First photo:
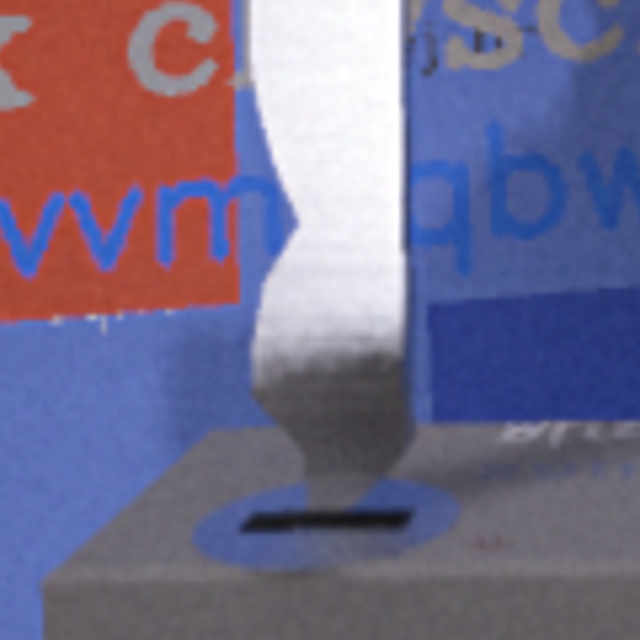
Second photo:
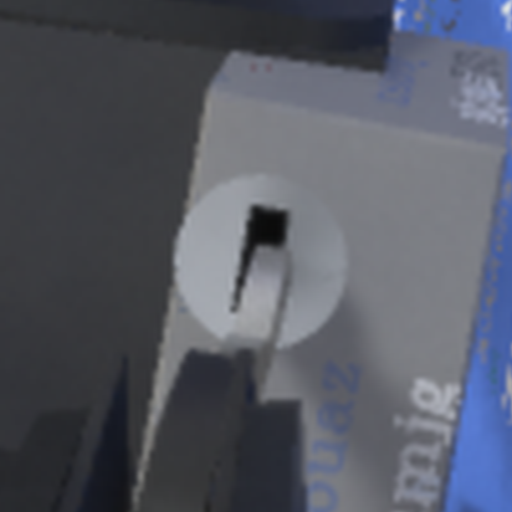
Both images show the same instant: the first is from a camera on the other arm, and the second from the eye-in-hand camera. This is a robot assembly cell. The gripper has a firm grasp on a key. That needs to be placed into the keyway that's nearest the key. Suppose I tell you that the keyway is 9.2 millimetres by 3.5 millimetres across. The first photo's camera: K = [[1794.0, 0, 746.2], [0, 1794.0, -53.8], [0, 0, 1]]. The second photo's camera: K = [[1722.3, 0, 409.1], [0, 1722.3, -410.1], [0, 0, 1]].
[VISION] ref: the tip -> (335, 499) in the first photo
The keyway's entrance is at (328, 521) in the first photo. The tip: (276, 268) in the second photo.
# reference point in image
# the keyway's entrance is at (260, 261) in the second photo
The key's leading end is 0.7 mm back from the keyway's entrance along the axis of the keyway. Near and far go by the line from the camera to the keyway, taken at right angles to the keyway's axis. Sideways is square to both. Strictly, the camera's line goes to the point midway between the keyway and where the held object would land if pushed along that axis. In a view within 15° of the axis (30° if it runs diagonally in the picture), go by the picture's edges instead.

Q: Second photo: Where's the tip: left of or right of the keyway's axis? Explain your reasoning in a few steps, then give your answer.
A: Tip at (276, 268), keyway at (260, 261)
Gap along the axis ≈ 0.7 mm
Pushed straight in, it lands at (277, 265)
Its miss has a component of 17.5 px right
Scale that way ≈ 12.01 px/mm
Offset = 17.5 / 12.01 = 1.5 mm
Answer: Right

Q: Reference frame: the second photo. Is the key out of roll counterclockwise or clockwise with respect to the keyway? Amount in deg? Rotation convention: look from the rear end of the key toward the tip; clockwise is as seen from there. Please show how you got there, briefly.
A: Across its tip, its midline runs from (260, 265) to (292, 271)
Matched to the keyway, that would run from (260, 265) to (292, 272)
So it's rolled about 1° counterclockwise
Answer: Counterclockwise, 1°

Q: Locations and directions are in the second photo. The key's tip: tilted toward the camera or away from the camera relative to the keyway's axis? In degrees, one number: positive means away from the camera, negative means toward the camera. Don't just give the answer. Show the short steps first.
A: Tip at (276, 268)
30 mm back along its center line: (214, 449)
If it were straight, that would be at (214, 443)
The difference has a component of 6.6 px away from the camera
At about 15.17 px/mm, that's 6.6 / 15.17 = 0.4 mm
Its rear end leans asin(0.4 / 30) = 1° that way, so its tip points toward the camera
Answer: -1

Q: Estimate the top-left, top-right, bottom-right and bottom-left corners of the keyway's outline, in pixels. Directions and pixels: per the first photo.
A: (255, 511), (418, 509), (404, 531), (235, 533)

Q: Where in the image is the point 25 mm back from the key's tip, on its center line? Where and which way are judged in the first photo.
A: (327, 54)

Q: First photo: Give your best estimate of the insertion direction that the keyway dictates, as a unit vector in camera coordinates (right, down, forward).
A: [0.03, 1.00, 0.03]

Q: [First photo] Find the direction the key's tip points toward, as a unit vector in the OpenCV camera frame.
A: [0.01, 1.00, 0.03]

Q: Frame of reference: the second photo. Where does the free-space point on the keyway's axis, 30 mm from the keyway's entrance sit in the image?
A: (195, 432)

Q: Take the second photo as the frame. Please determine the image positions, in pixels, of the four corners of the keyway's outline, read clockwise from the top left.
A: (250, 203), (291, 211), (271, 320), (230, 312)

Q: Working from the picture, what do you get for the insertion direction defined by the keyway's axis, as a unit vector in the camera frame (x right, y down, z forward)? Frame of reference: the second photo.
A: [0.06, 0.01, 1.00]

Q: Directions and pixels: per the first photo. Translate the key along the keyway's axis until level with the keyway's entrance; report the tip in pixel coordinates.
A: (336, 512)

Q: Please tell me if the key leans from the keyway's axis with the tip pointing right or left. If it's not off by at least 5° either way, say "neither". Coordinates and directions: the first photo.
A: neither
